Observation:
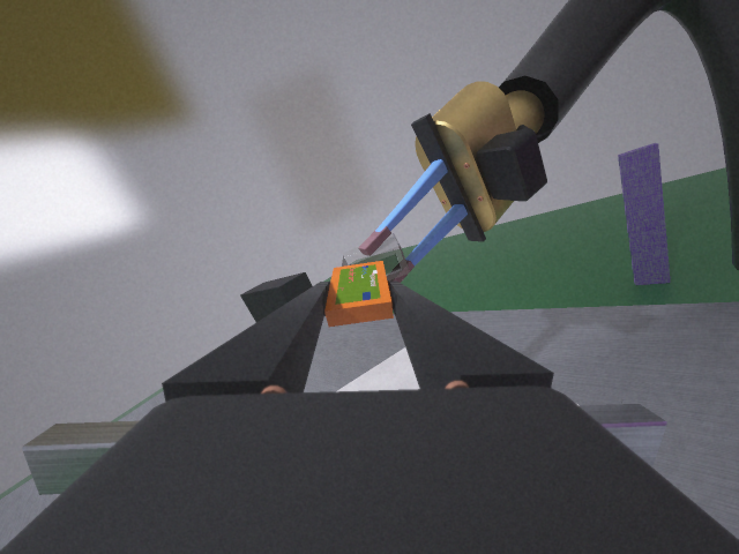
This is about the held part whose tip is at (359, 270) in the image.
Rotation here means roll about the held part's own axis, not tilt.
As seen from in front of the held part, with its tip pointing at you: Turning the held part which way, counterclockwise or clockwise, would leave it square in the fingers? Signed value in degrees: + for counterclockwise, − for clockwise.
9
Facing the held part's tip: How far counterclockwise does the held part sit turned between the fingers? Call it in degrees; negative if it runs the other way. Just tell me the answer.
-9
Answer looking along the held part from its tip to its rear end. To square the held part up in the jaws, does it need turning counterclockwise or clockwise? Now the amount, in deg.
9° counterclockwise
